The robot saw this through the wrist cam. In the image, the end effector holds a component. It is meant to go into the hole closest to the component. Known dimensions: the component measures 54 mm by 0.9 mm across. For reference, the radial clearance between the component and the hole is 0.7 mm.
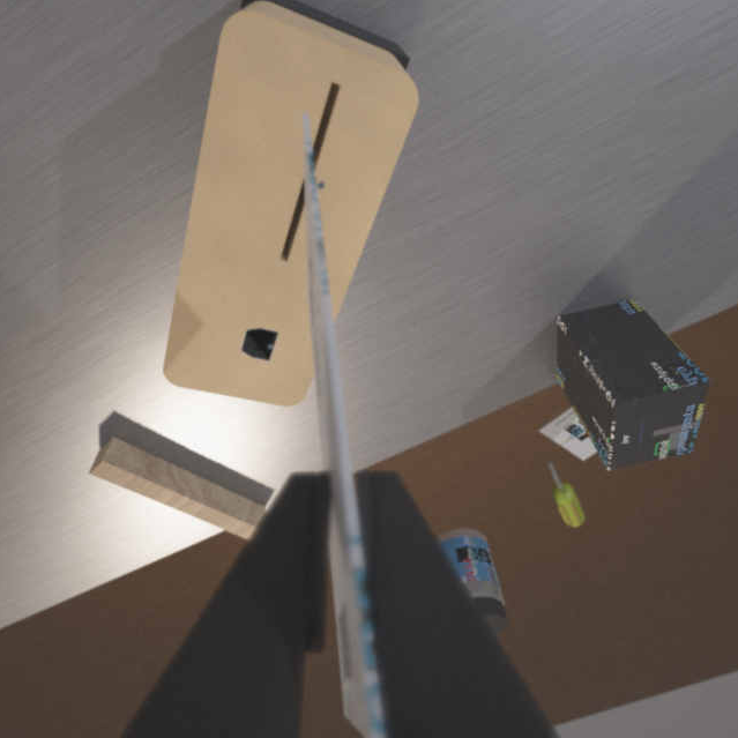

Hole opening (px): [307, 180]
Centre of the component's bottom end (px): [307, 225]
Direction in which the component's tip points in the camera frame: [-0.16, -0.81, 0.57]
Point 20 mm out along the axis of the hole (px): [305, 208]
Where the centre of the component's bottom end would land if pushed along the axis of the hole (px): [310, 162]

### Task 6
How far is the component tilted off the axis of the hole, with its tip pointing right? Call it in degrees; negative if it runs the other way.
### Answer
-6

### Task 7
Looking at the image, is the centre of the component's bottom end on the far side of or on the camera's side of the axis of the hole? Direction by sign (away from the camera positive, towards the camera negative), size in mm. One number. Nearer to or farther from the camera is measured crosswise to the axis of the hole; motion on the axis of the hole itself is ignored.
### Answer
-6

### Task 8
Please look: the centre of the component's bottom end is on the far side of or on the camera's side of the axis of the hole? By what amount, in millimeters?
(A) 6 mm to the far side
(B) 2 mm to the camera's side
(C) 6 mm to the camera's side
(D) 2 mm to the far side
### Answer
C

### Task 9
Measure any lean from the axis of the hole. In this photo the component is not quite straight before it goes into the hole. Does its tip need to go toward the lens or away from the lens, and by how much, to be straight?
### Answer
Away from the lens, 18°

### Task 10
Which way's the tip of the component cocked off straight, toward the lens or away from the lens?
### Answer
Toward

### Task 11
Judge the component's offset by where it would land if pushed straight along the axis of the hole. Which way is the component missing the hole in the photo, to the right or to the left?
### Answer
It's missing it to the right.

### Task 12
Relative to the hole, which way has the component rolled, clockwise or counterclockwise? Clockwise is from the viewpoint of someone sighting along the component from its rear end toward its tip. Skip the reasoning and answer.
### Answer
Counterclockwise
